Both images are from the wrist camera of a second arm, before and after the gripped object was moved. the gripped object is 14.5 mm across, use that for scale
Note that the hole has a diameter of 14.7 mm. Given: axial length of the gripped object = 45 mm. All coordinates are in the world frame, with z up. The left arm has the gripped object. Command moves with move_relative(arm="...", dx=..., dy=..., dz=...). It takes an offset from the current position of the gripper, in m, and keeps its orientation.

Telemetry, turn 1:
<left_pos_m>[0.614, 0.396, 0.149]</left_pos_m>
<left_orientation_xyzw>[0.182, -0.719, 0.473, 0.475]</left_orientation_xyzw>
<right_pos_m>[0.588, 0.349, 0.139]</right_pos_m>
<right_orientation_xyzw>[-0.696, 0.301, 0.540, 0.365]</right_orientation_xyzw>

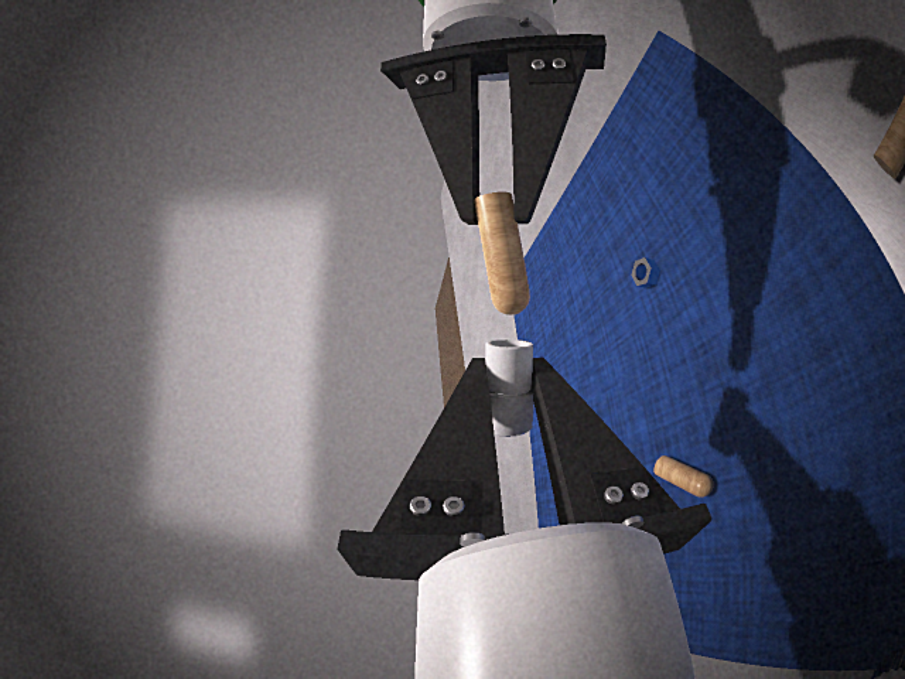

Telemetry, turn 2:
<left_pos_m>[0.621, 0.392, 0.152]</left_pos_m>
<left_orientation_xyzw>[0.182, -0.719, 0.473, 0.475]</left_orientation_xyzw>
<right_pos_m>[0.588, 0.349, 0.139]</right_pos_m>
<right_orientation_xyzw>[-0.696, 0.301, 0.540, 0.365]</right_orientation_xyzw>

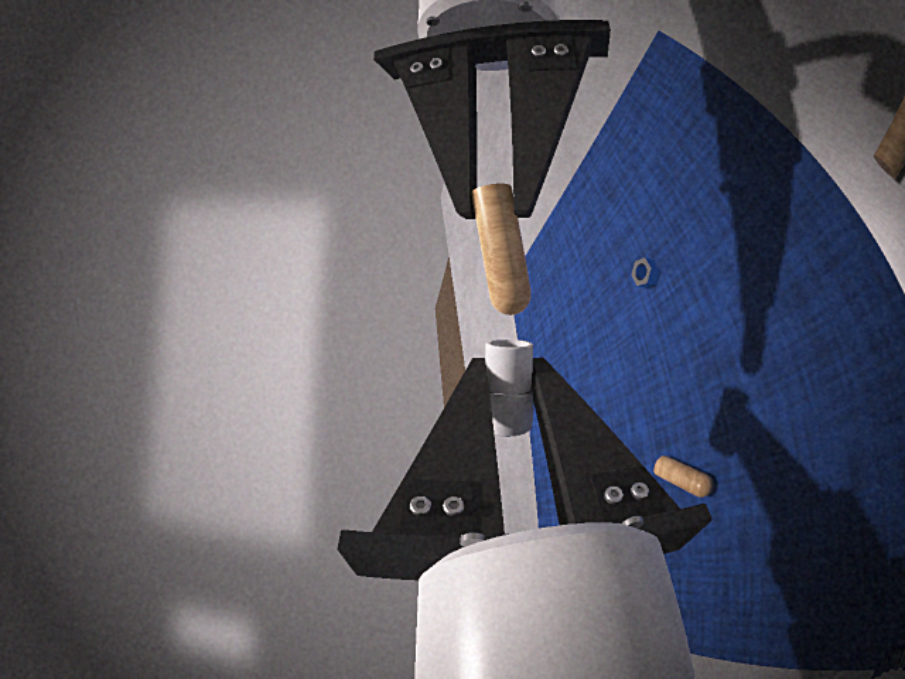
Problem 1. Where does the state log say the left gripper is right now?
[0.621, 0.392, 0.152]
